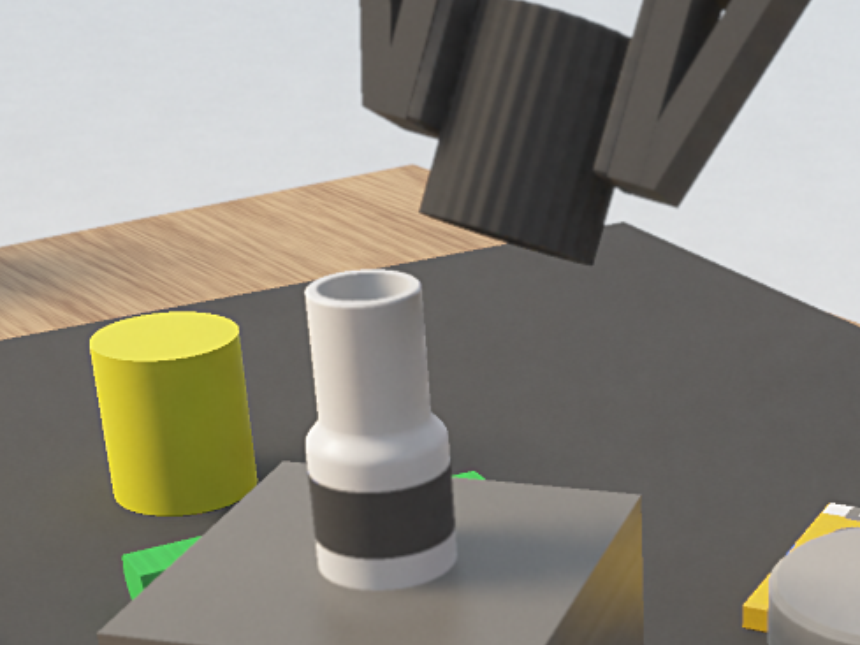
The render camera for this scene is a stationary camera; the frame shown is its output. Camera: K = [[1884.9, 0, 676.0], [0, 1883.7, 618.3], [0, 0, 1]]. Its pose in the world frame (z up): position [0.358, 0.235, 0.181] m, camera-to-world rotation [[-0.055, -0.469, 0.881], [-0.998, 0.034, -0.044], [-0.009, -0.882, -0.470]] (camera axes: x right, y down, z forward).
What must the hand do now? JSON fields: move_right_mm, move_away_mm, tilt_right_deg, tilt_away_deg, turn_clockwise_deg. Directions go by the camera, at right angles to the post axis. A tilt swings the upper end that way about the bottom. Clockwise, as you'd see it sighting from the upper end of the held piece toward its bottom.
{"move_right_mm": -15.8, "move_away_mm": 7.9, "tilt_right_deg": -20, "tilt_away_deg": -18, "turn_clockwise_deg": 0}
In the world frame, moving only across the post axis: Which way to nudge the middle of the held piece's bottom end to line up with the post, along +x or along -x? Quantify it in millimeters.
+x, 6.6 mm
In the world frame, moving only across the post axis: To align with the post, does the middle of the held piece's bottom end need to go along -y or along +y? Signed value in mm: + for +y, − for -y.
16.4
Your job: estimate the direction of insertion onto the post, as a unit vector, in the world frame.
[0.00, 0.00, -1.00]
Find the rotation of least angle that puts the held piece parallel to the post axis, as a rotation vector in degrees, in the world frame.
[-19, -19, 0]
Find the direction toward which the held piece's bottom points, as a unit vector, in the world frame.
[-0.32, 0.31, -0.89]
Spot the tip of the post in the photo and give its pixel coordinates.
(363, 286)
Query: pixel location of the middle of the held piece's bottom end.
(506, 239)
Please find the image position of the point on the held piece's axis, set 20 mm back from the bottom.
(557, 55)
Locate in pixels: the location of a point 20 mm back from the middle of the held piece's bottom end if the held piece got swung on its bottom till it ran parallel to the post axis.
(495, 48)
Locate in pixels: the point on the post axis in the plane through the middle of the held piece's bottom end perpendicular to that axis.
(357, 225)
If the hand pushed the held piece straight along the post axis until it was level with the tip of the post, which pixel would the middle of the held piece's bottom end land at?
(509, 301)
